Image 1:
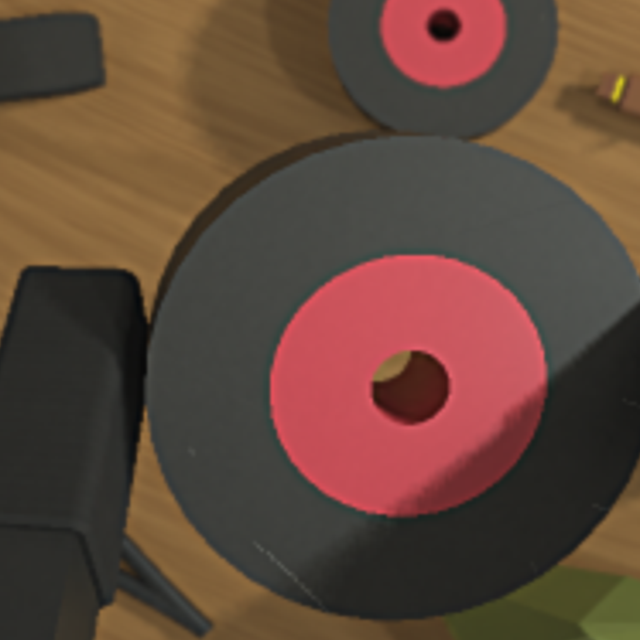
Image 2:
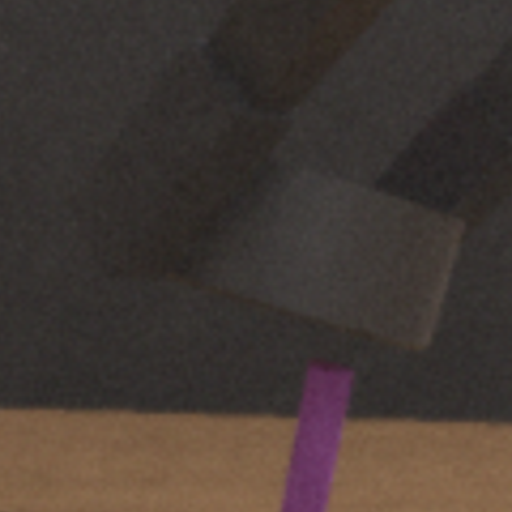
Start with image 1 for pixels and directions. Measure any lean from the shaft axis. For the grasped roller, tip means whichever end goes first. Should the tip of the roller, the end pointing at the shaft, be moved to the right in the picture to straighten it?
Yes
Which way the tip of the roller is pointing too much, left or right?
It points too much to the left.
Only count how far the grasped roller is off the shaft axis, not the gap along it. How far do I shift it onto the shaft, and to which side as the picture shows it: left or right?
7.1 mm to the right
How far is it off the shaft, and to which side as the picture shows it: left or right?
7.1 mm to the left
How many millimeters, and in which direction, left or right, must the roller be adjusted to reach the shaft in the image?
7.1 mm, right
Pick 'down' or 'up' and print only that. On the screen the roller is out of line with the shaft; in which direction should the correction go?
down
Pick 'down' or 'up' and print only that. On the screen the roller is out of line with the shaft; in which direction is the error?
up
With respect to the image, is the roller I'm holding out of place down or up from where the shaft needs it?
up
